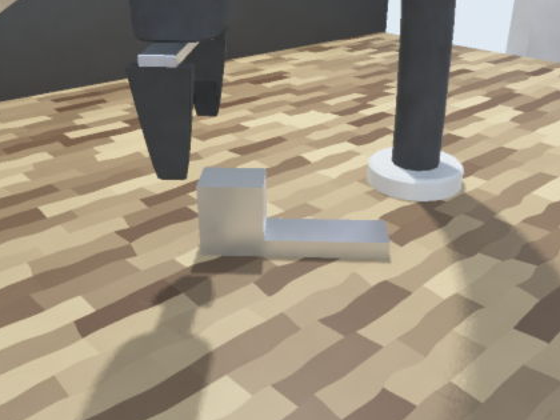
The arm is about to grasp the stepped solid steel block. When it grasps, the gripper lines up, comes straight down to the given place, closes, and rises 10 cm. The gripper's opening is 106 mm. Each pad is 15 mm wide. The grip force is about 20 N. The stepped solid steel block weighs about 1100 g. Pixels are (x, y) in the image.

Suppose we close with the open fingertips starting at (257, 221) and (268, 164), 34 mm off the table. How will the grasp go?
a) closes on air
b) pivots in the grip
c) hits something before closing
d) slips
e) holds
e
